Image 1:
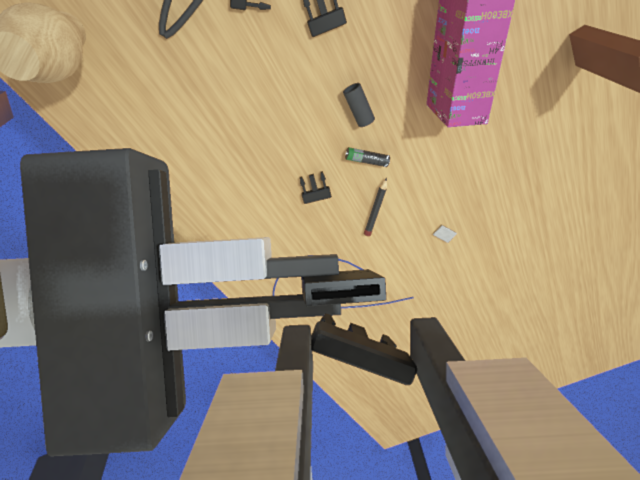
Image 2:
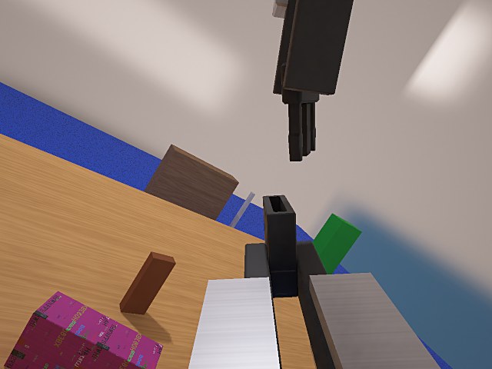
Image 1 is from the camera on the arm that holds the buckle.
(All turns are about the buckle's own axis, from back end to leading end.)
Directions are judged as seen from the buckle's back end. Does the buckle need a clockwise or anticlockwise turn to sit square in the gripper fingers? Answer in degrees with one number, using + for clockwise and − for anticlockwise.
-23
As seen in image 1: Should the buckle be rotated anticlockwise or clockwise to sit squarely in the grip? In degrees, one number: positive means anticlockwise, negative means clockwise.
23
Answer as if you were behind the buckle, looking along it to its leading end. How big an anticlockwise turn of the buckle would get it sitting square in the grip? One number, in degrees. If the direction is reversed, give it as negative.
23
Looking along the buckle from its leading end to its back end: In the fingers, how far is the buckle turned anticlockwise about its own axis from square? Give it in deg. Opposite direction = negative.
23
